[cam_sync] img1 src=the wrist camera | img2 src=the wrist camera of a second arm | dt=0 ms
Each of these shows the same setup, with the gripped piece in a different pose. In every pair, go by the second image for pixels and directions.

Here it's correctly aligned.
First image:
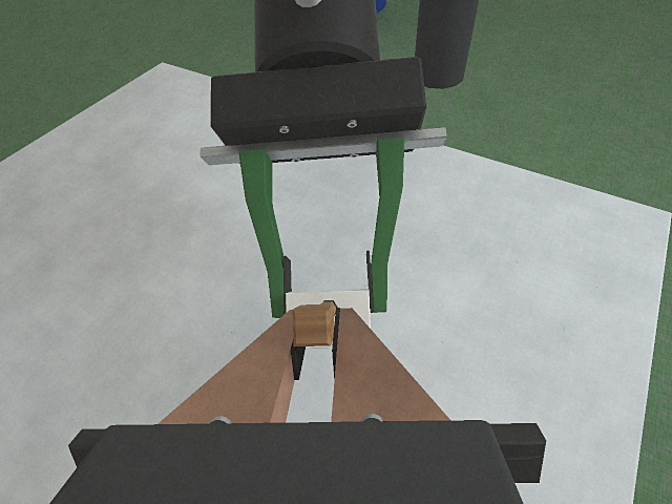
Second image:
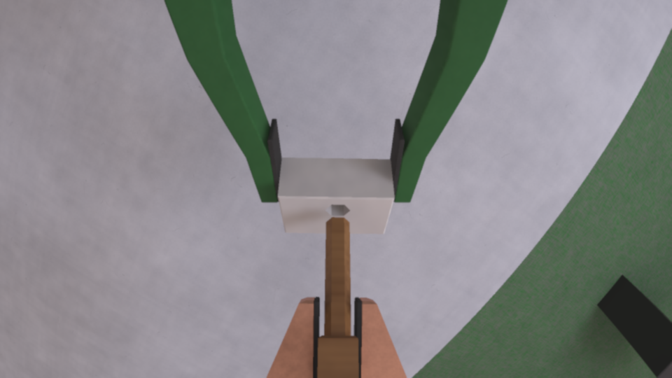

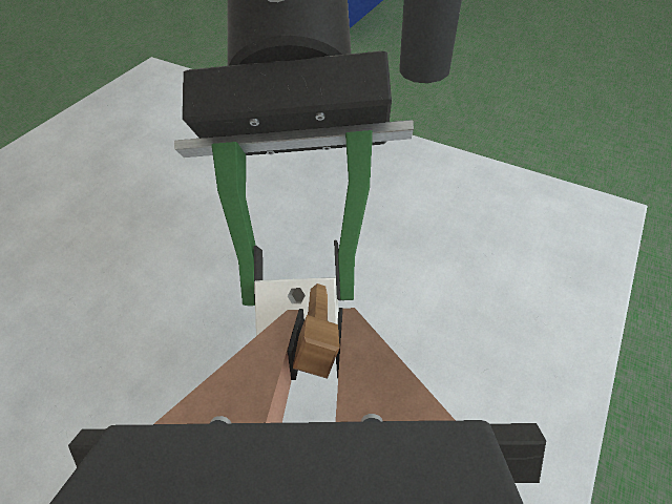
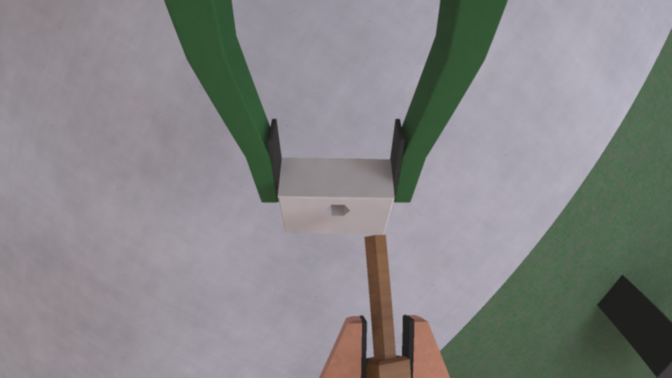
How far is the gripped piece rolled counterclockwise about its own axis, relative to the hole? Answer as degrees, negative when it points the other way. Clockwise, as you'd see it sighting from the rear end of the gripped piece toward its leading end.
-22.0
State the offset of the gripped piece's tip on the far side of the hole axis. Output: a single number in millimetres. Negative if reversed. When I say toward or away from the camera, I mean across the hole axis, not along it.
-1
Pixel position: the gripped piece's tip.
(375, 236)
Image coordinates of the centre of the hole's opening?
(337, 210)
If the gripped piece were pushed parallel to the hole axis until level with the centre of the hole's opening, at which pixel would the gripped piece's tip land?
(373, 207)

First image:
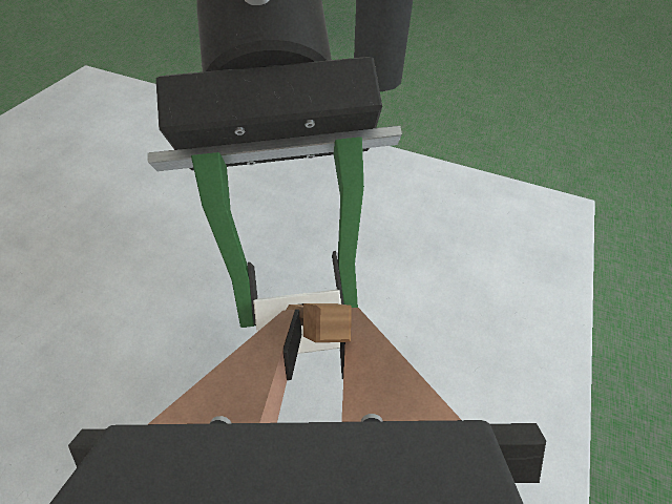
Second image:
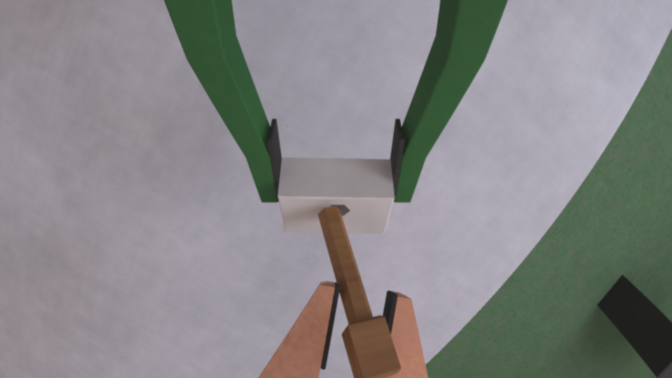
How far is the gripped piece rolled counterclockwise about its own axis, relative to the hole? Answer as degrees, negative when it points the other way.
-7.7
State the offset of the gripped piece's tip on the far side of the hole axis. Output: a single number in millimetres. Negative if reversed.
-1
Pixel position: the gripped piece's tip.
(328, 212)
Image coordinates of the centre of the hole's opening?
(337, 210)
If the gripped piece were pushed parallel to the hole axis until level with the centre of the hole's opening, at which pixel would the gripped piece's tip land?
(329, 209)

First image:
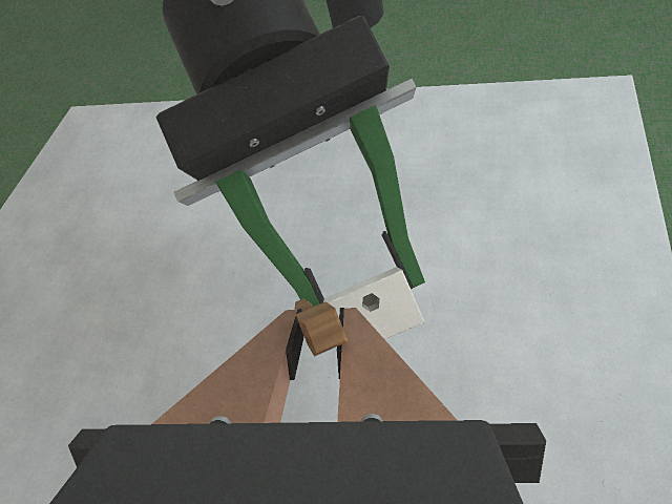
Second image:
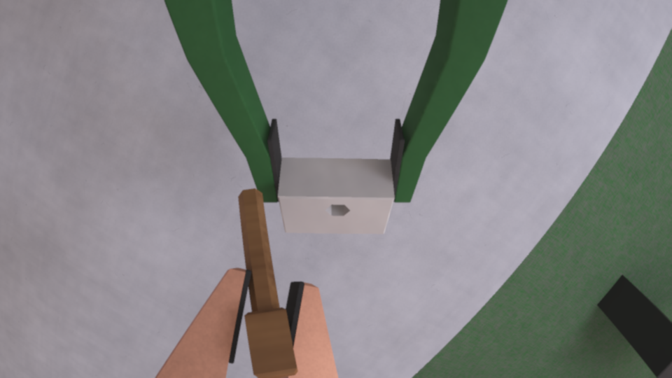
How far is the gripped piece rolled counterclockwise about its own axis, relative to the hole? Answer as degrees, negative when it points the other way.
-3.0
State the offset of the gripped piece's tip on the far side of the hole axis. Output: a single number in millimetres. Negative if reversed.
-8
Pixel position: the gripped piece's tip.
(250, 194)
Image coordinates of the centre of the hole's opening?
(337, 210)
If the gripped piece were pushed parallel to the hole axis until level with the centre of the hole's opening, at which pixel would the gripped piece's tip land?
(250, 192)

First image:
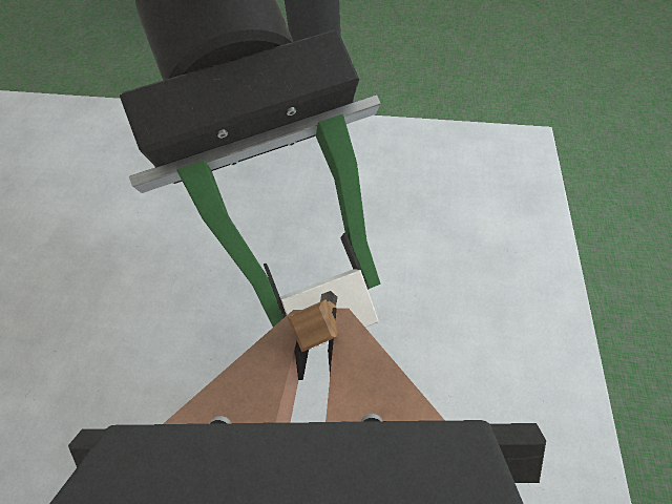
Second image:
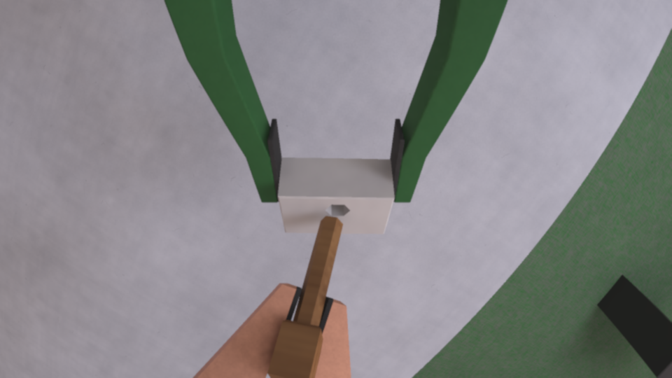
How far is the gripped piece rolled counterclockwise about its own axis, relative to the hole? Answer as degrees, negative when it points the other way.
3.8
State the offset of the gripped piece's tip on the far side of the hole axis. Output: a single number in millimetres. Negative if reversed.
3
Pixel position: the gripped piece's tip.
(331, 222)
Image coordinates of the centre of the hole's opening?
(337, 210)
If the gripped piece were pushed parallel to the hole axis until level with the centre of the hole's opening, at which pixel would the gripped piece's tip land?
(331, 215)
